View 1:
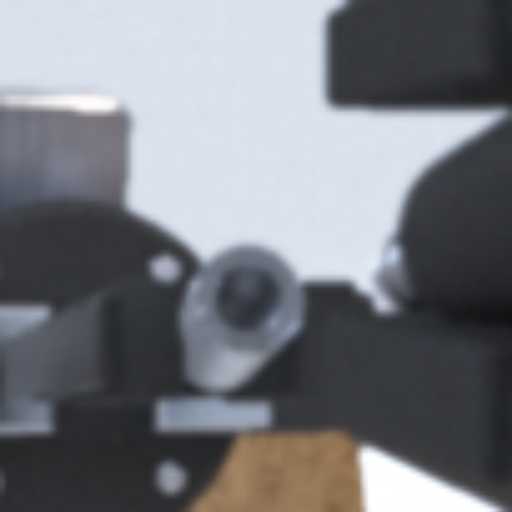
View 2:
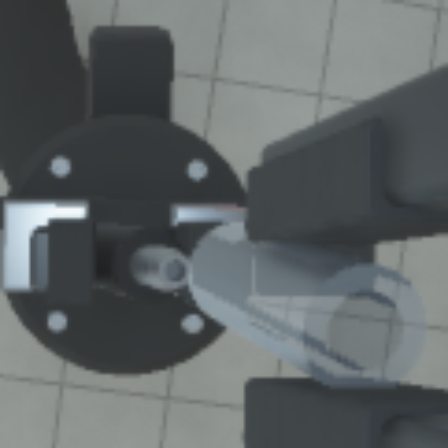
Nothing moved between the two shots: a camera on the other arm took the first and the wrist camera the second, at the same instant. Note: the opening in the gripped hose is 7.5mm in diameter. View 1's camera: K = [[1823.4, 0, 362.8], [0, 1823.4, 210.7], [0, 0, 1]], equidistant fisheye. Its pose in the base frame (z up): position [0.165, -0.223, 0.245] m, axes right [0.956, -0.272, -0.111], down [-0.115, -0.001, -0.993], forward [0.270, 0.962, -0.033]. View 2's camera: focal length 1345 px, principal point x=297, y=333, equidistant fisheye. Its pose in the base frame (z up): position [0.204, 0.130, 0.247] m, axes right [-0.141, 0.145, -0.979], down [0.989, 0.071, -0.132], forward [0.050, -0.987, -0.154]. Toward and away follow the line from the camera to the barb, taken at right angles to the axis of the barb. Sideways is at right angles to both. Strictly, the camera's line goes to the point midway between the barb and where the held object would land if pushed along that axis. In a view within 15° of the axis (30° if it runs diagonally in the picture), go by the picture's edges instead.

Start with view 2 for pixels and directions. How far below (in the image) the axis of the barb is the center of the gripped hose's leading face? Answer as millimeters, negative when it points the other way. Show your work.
Leading end at x=237, y=272, barb at x=175, y=270
Gap along the axis ≈ 54.3 mm
Pushed straight on, it lands at x=148, y=256
Its miss has a component of 14.8 px up in the image
Scale that way ≈ 6.32 px/mm
Offset = 14.8 / 6.32 = 2.3 mm
So: -2.3
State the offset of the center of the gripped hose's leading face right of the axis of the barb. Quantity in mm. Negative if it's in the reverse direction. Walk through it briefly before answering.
Leading end at x=237, y=272, barb at x=175, y=270
Gap along the axis ≈ 54.3 mm
Pushed straight on, it lands at x=148, y=256
Its miss has a component of 26.3 px left
Scale that way ≈ 6.19 px/mm
Offset = 26.3 / 6.19 = 4.2 mm
So: -4.2
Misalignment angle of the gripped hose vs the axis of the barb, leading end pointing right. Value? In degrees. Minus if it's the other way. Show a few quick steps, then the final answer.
Leading end at x=237, y=272
30 mm back along its center line: x=326, y=313
If it were straight, that would be at x=317, y=287
The difference has a component of 10.2 px right
At about 9.72 px/mm, that's 10.2 / 9.72 = 1.0 mm
Its tail end leans asin(1.0 / 30) = 2° that way, so its leading end points left
So: -2
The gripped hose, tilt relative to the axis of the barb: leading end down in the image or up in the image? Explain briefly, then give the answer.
Leading end at x=237, y=272
30 mm back along its center line: x=326, y=313
If it were straight, that would be at x=317, y=287
The difference has a component of 26.2 px down in the image
At about 10.22 px/mm, that's 26.2 / 10.22 = 2.6 mm
Its tail end leans asin(2.6 / 30) = 5° that way, so its leading end points up in the image
So: up
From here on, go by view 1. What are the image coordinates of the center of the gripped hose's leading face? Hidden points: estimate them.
x=248, y=298
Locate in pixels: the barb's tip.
x=404, y=275
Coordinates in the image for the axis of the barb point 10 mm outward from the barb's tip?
x=373, y=290
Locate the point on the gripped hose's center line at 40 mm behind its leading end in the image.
x=216, y=343
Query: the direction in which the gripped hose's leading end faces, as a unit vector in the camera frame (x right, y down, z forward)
[0.17, -0.19, -0.97]
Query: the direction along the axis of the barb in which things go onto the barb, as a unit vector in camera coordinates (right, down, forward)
[0.25, -0.16, -0.96]
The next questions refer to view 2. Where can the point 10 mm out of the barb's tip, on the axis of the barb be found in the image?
x=189, y=273
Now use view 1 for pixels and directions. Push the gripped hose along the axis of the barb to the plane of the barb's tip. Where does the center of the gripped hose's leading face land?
x=376, y=223
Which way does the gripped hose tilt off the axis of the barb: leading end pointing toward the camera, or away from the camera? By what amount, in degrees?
toward, 3 degrees
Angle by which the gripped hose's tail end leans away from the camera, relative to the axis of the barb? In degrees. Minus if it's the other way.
3
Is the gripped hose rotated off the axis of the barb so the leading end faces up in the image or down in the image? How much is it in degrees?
up, 4 degrees
